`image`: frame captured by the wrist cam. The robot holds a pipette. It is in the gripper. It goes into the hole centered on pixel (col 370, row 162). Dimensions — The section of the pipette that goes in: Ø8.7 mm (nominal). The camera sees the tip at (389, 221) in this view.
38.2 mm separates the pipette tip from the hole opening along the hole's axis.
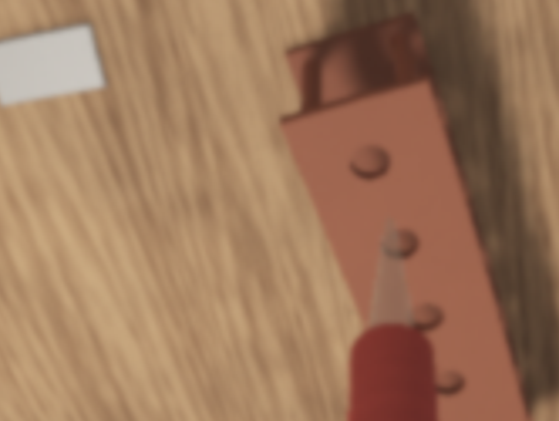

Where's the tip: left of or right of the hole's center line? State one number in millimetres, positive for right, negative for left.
3.0
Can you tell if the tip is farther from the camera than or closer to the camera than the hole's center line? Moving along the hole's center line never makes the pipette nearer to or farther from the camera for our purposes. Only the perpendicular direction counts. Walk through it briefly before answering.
Tip at (389, 221), hole at (370, 162)
Gap along the axis ≈ 38.2 mm
Pushed straight in, it lands at (380, 129)
Its miss has a component of 32.1 px closer to the camera
Scale that way ≈ 3.83 px/mm
Offset = 32.1 / 3.83 = 8.4 mm
Final answer: closer
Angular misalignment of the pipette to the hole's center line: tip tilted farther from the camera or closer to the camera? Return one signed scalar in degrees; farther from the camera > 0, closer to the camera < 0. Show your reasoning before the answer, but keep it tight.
If it were straight, the pipette would be seen about 33° from end-on
It's seen about 33° from end-on
Its back end leans 33 - 33 = 0°
Final answer: 0
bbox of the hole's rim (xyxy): [350, 145, 390, 179]
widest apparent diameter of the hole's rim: 40 px
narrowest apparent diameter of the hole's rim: 34 px
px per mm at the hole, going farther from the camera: 3.8
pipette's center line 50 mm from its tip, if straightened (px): (405, 398)
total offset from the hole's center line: 8.9 mm
